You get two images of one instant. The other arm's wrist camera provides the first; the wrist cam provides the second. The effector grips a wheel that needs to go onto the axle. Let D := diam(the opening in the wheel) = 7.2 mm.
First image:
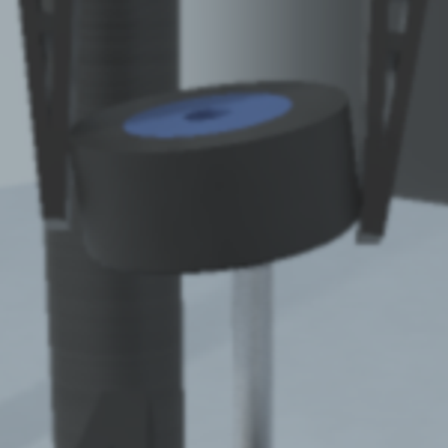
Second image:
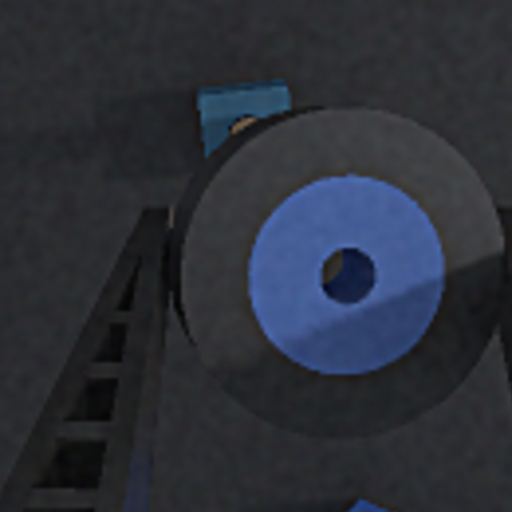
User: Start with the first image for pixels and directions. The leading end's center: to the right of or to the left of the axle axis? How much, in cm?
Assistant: left, 0.4 cm
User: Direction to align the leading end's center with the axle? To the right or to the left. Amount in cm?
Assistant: right, 0.4 cm
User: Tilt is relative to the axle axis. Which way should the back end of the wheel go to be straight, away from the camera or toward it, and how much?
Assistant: Away from the camera, 5 degrees.
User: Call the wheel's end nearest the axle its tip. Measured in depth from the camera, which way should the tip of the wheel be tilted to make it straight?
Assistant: Toward the camera
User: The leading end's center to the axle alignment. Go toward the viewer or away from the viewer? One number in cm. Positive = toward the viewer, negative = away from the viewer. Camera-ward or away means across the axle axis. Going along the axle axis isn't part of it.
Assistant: -0.4
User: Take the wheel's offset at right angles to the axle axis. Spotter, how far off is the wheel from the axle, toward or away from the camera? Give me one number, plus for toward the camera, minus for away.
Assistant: +4 mm
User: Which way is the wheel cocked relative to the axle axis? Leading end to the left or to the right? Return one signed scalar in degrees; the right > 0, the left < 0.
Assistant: 7
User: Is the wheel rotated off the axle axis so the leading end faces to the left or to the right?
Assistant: right
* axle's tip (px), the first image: (252, 265)
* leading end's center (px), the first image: (224, 232)
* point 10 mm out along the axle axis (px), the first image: (252, 201)
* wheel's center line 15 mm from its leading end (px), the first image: (210, 134)
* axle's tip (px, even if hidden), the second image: (284, 275)
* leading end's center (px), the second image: (318, 258)
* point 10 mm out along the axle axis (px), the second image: (289, 291)
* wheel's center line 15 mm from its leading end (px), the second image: (342, 273)
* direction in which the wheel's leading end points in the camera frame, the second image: [-0.18, -0.11, 0.98]
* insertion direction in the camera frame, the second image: [-0.05, -0.19, 0.98]
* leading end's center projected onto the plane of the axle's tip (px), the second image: (314, 249)
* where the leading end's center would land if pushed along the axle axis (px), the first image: (225, 270)
